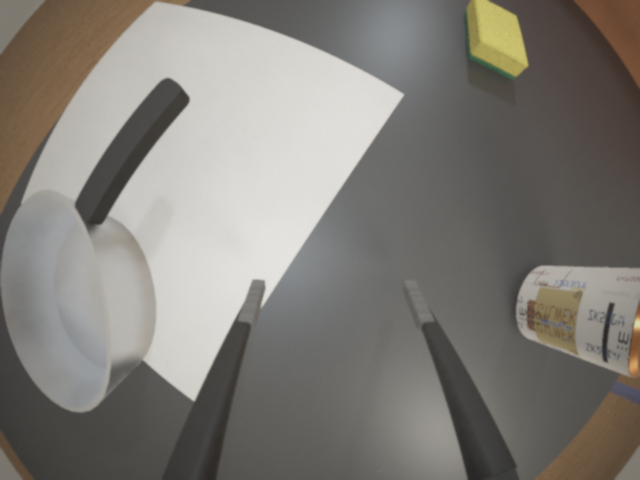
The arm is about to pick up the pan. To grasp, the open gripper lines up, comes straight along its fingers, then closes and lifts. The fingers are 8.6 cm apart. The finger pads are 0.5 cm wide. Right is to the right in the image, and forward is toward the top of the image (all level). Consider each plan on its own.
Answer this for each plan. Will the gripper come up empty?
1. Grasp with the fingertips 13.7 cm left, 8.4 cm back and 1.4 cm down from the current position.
Yes.
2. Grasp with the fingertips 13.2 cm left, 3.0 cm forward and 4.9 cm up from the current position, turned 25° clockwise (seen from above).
Yes.
